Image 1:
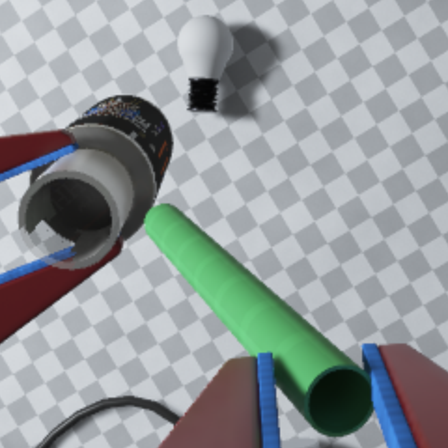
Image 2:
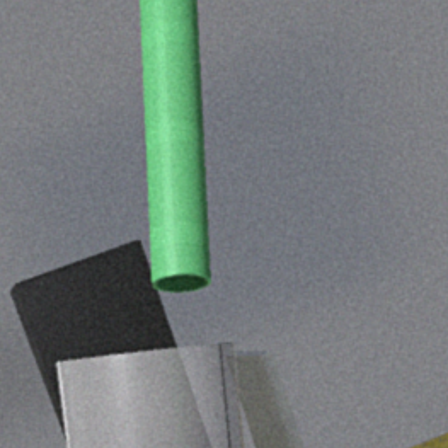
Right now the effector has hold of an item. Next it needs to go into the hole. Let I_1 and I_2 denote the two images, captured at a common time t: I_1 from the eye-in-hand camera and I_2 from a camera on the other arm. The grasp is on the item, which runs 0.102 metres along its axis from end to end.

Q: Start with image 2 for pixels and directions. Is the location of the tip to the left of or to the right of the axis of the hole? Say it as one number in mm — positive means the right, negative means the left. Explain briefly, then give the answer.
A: Tip at x=181, y=283, hole at x=145, y=352
Gap along the axis ≈ 9.1 mm
Pushed straight in, it lands at x=188, y=349
Its miss has a component of 42.8 px to the right
Scale that way ≈ 7.73 px/mm
Offset = 42.8 / 7.73 = 5.5 mm
So: +5.5

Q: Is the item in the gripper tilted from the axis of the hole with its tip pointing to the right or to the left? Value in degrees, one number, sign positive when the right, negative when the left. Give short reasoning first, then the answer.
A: Tip at x=181, y=283
30 mm back along its center line: x=172, y=76
If it were straight, that would be at x=158, y=54
The difference has a component of 12.9 px to the right
At about 7.3 px/mm, that's 12.9 / 7.3 = 1.8 mm
Its back end leans asin(1.8 / 30) = 3° that way, so its tip points to the left
So: -3

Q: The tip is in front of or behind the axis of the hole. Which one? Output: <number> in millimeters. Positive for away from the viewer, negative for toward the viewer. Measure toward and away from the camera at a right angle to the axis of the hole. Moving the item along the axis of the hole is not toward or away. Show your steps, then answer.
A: Image 2: tip at x=181, y=283, hole at x=145, y=352
Image 1: tip at x=164, y=223, hole at x=68, y=220
Let g be the gap along the axis, d the offset away from image 2's camera, and s the offset to the right in image 2
s ≈ 5.5 mm
In image 2 it looks 8.8 mm out along the axis: 1.0 g - 0.01 d = 8.8
In image 1 it looks -10.7 mm out along the axis: 0.26 g - 0.8 d + 0.53 s = -10.7
Solving: g = 9.0 mm, d = 19.9 mm
So: +19.9

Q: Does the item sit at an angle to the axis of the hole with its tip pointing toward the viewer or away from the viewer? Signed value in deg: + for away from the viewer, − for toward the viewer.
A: -14
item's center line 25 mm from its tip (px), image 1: x=190, y=249
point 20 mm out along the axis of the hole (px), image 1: x=52, y=242
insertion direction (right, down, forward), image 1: [-0.03, -0.27, 0.96]
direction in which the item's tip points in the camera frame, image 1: [-0.27, -0.24, 0.93]
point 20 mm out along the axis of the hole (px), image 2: x=126, y=178
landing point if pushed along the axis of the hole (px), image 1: x=167, y=214
